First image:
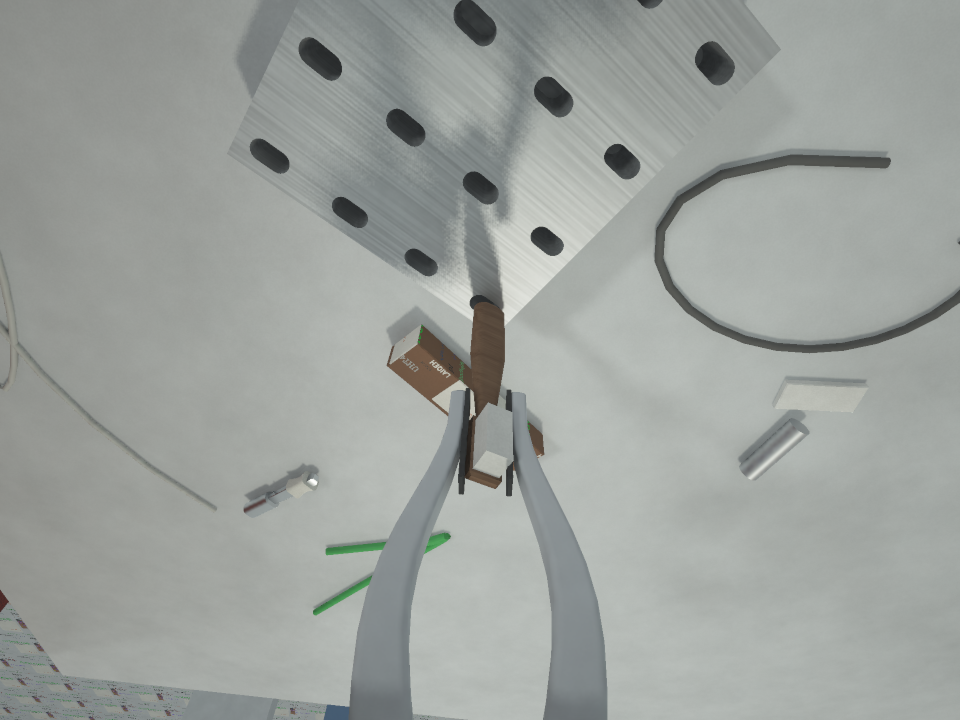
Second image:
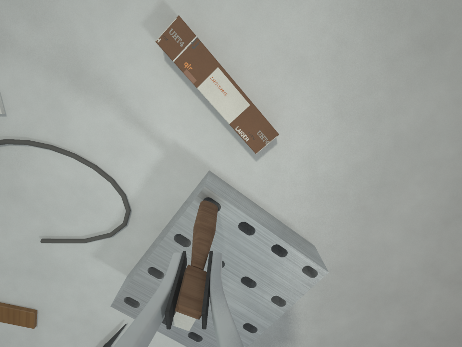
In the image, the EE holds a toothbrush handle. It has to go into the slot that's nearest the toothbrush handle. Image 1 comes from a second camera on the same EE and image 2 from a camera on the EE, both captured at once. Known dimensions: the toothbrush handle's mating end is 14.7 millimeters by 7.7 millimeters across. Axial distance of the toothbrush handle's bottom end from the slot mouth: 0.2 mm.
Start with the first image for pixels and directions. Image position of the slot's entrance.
(485, 307)
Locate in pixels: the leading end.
(489, 308)
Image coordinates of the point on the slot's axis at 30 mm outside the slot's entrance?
(483, 345)
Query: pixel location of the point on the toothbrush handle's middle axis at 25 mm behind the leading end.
(488, 339)
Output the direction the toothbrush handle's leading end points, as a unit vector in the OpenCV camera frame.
[0.03, -0.60, 0.80]
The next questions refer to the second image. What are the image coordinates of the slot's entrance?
(211, 204)
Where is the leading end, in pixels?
(209, 204)
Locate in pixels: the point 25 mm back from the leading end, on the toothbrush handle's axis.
(206, 220)
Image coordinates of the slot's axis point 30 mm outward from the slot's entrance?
(208, 224)
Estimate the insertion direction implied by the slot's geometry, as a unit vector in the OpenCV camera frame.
[0.00, -0.32, 0.95]
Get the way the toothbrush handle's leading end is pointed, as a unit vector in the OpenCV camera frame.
[0.00, -0.32, 0.95]
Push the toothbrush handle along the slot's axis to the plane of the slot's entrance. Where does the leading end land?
(209, 204)
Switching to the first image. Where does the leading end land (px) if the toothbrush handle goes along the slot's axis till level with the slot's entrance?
(489, 307)
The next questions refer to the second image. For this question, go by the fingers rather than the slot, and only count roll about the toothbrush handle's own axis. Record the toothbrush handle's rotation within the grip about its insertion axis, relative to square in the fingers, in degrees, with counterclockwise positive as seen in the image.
-26.0°
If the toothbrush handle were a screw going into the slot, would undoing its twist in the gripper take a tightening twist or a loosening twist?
It would take a loosening twist of 26.0 degrees.
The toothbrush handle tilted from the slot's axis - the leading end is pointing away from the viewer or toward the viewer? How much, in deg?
0.0 degrees
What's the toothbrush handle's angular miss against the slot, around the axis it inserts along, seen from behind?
11.5 degrees counterclockwise
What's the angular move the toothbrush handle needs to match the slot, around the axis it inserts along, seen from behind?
11.5 degrees clockwise
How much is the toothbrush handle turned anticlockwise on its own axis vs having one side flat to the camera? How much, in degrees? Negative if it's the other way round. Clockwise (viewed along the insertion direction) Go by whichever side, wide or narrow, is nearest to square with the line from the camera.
-14.8
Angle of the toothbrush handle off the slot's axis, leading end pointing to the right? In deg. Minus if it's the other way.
0.0
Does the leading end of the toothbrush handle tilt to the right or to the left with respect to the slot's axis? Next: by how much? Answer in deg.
0.0 degrees
